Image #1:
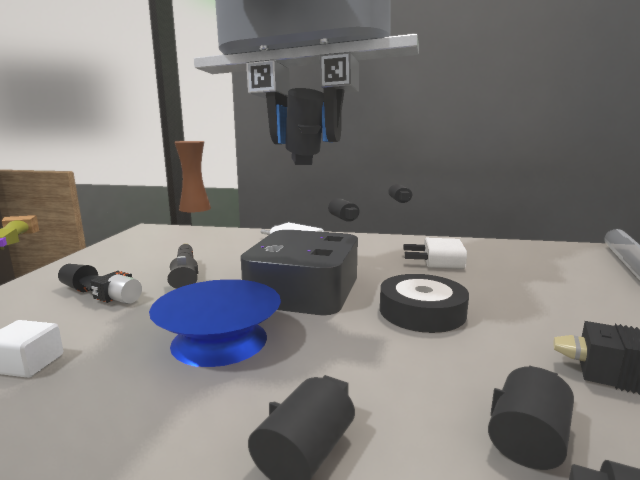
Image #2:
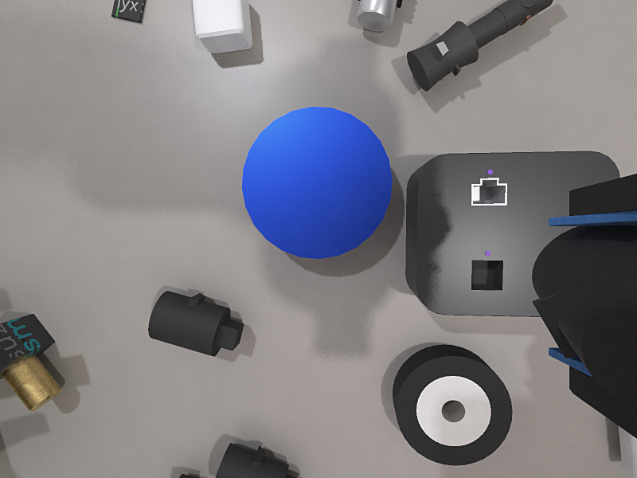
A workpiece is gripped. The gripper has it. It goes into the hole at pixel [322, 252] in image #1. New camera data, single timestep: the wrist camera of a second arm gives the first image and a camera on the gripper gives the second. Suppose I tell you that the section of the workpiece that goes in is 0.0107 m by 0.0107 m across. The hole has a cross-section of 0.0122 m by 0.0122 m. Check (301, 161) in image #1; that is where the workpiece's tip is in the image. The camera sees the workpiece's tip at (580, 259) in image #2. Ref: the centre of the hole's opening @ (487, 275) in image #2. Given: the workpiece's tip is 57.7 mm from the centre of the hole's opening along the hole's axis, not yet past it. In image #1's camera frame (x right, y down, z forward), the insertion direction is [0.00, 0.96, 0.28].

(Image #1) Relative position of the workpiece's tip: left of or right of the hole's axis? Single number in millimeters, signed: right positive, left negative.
-12.7
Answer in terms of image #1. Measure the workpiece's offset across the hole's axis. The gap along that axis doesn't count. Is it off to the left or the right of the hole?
left
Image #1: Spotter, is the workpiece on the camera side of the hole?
No
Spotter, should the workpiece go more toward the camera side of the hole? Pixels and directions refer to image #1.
Yes
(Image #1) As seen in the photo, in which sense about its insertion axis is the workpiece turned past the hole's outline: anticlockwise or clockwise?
anticlockwise
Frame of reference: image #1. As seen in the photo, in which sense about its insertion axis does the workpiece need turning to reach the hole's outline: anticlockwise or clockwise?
clockwise
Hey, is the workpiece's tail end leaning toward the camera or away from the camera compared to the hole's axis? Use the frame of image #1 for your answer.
Toward
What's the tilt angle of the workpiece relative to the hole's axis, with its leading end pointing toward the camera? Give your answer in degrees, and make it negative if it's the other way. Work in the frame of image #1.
-16
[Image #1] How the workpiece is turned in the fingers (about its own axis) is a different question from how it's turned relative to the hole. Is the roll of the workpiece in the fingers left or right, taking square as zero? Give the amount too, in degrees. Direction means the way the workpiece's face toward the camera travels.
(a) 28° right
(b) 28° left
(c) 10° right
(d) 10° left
a
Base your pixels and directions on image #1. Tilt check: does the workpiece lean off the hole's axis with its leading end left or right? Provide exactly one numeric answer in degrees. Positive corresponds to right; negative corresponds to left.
-5
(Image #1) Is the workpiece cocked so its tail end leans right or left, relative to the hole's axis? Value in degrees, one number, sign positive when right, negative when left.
5
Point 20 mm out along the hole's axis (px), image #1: (322, 222)
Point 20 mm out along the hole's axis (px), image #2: (509, 284)
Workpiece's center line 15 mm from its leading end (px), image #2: (606, 279)
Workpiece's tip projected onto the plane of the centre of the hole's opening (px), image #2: (488, 242)
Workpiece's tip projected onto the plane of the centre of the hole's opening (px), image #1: (302, 250)
